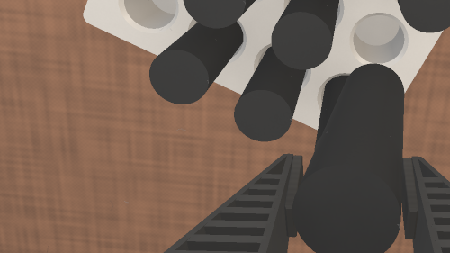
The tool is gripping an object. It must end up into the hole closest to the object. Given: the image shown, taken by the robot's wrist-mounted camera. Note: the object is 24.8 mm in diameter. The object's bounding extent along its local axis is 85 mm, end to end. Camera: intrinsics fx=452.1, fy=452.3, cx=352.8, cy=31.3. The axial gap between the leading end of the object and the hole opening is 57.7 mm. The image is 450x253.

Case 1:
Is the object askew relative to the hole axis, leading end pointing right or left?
Right
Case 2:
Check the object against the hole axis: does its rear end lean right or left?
Left
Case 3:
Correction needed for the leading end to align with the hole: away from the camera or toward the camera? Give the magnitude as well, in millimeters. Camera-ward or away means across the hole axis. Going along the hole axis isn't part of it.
2.2 mm toward
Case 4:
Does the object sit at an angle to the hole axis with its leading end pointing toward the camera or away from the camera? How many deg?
7 deg away
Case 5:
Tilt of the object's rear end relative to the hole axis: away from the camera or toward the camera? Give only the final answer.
Toward
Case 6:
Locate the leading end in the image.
(373, 92)
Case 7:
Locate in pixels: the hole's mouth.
(379, 41)
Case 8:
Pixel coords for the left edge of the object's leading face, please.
(344, 94)
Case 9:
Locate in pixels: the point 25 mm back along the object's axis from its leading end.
(368, 115)
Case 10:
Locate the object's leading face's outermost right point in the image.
(404, 90)
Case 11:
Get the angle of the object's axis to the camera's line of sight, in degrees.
19
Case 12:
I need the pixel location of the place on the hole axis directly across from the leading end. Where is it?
(385, 86)
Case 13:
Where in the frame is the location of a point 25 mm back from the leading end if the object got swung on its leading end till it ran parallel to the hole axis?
(376, 123)
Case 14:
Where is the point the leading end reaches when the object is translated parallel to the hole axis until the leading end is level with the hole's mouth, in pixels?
(370, 45)
